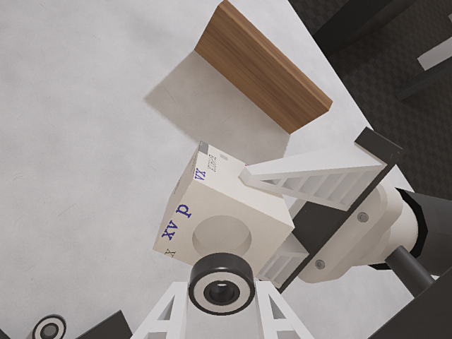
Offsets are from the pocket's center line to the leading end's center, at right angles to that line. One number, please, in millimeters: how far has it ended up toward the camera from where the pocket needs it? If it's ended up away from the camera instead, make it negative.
-6.1 mm

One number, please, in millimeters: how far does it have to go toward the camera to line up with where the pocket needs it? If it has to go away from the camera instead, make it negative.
+6.1 mm

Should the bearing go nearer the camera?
Yes
